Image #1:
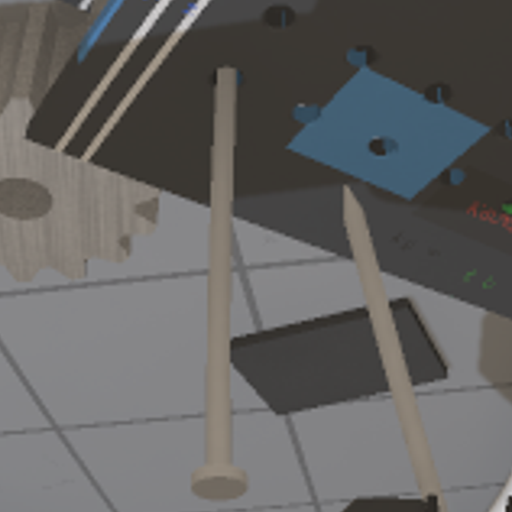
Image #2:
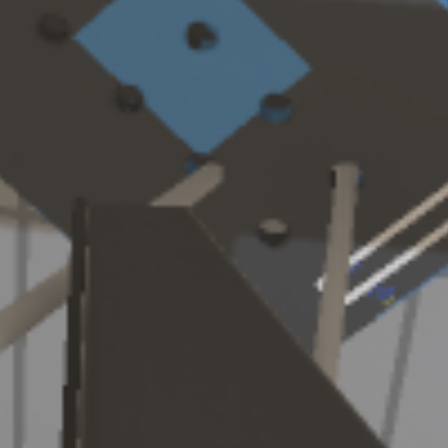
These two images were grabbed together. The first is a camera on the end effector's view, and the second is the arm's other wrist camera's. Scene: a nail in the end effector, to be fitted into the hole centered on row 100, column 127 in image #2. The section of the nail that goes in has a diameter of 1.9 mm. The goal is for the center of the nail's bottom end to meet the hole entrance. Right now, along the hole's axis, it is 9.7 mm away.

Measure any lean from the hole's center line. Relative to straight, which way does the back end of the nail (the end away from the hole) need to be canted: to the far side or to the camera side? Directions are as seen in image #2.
Far side

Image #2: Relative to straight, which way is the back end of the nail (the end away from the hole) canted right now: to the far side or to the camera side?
Camera side

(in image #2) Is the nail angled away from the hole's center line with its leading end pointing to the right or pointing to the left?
right

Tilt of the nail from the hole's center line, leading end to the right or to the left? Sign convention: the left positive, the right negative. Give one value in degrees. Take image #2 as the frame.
-13
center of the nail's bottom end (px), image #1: (345, 185)
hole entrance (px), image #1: (438, 95)
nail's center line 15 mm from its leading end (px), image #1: (388, 342)
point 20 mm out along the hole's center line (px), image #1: (459, 265)
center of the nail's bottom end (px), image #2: (220, 167)
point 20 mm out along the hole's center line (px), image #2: (81, 225)
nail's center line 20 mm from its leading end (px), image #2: (143, 225)
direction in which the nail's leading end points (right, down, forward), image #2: [0.31, -0.07, 0.95]
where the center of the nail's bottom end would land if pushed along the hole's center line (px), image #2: (234, 110)
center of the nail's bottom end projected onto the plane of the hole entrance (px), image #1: (342, 107)

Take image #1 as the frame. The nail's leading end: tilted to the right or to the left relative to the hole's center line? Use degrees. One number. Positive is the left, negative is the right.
10

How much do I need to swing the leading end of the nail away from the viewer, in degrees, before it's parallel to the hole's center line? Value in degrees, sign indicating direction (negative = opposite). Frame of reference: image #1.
18

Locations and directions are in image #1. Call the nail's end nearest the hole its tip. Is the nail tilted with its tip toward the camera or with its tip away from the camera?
It's tilted 18° with its tip toward the camera.
